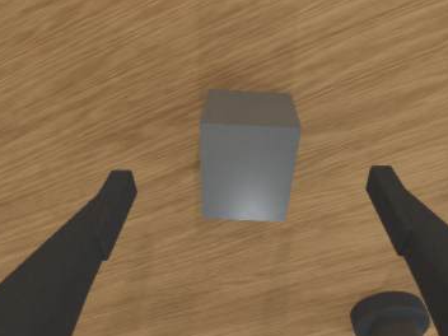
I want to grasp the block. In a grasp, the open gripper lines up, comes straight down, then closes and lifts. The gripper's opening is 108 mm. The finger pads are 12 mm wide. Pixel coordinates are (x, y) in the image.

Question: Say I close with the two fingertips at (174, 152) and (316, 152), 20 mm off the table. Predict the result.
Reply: It's held firmly, and lifts cleanly.
